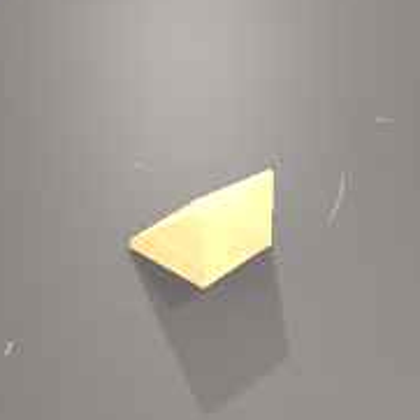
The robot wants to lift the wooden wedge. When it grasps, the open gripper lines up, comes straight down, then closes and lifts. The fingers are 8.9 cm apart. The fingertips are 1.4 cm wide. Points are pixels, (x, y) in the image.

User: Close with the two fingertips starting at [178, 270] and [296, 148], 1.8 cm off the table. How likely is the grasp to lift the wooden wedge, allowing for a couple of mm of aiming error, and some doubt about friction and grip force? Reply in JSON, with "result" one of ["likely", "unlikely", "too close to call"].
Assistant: {"result": "likely"}
